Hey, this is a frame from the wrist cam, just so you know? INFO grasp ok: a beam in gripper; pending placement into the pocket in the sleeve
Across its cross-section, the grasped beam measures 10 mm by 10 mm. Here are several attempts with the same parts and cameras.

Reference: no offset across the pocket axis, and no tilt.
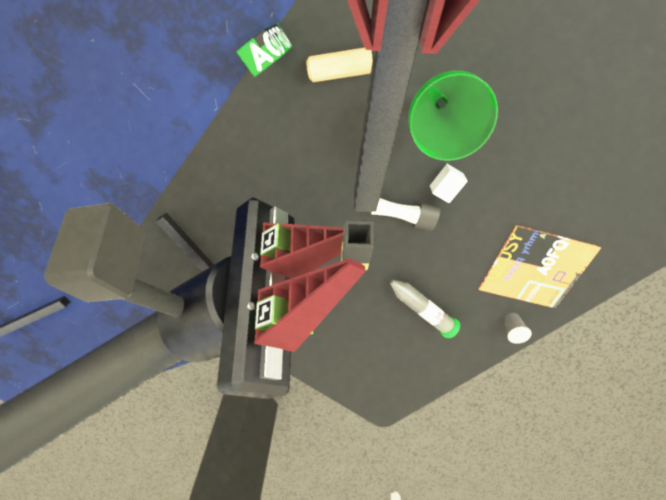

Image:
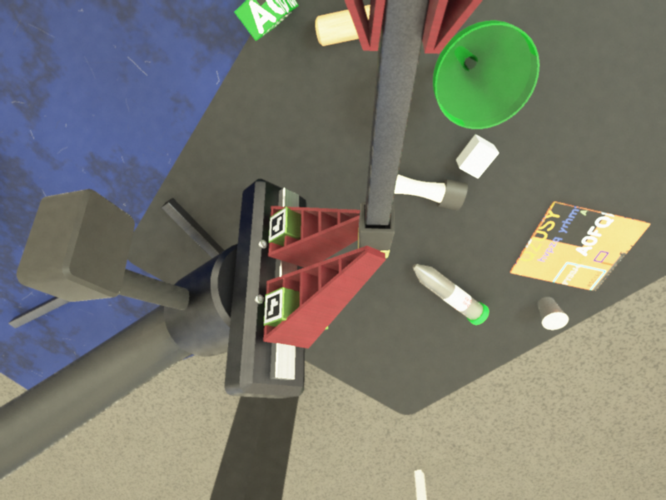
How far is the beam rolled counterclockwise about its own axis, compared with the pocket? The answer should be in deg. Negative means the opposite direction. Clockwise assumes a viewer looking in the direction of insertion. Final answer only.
0
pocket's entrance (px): [377, 216]
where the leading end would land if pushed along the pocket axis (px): [376, 216]
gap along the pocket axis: 1 mm

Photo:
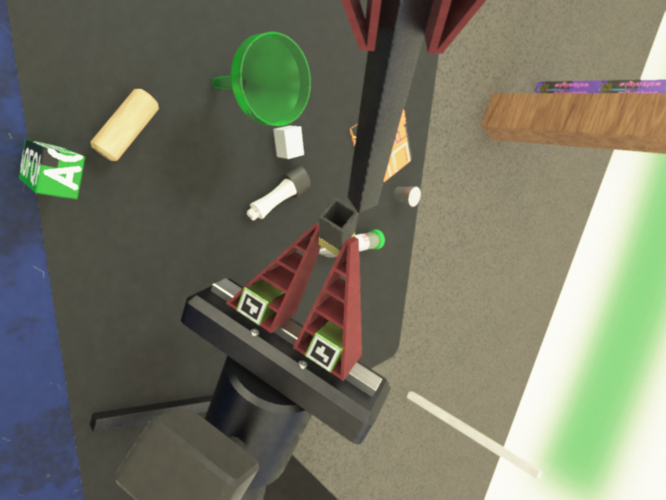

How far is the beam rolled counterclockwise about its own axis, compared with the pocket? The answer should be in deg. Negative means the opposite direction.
-26
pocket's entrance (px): [338, 214]
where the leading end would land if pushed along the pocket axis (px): [357, 224]
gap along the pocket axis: 22 mm
